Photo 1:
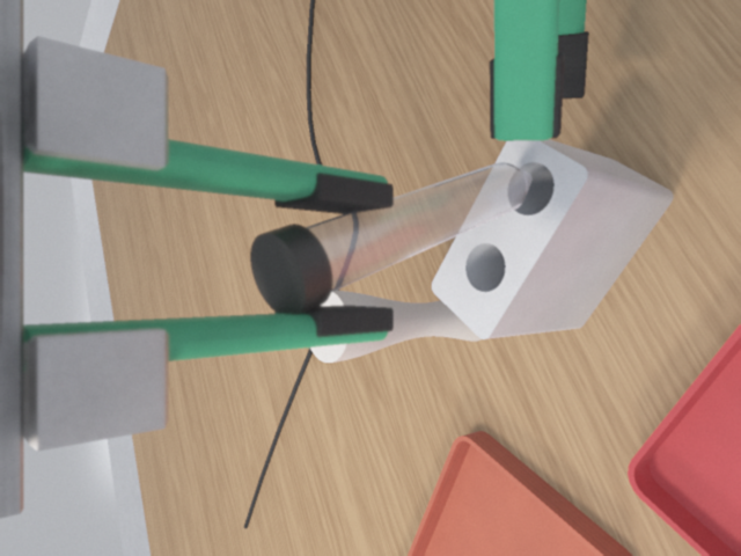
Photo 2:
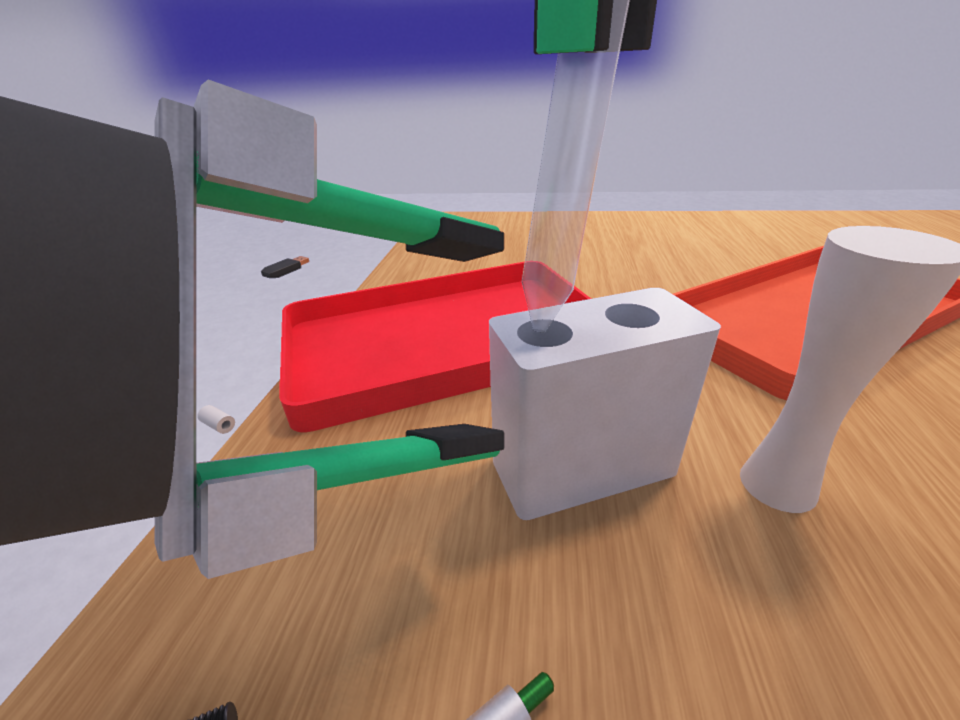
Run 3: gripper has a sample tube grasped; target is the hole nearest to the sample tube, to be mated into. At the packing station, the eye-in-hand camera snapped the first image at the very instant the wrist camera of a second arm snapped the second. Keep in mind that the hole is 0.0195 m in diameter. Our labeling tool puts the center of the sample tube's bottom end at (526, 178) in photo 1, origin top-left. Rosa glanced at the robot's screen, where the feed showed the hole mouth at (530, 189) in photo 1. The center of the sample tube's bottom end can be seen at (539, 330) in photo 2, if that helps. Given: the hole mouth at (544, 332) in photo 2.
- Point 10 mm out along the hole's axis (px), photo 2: (545, 306)
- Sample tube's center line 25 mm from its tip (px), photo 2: (552, 256)
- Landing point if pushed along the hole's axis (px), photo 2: (539, 336)
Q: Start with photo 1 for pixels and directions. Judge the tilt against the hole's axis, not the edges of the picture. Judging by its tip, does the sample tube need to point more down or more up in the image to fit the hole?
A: down
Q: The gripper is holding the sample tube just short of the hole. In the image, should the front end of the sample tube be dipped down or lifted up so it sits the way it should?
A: down
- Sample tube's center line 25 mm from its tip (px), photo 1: (488, 193)
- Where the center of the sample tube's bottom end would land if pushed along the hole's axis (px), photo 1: (530, 179)
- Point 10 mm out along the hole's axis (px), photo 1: (514, 186)
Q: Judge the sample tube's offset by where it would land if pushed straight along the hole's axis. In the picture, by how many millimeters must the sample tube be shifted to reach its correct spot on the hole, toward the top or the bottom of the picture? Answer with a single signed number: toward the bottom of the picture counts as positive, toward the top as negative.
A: +3.5 mm
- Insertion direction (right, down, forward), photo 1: [0.76, 0.00, 0.64]
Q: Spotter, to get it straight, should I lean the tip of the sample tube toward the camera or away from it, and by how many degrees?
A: Toward the camera, 8°
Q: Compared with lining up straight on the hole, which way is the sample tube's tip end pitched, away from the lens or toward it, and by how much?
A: Away from the lens, 8°
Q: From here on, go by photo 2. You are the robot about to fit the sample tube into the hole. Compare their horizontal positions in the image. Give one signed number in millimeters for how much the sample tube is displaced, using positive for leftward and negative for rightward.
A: +1.9 mm
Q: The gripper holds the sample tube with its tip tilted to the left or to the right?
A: The tip is tilted to the left.
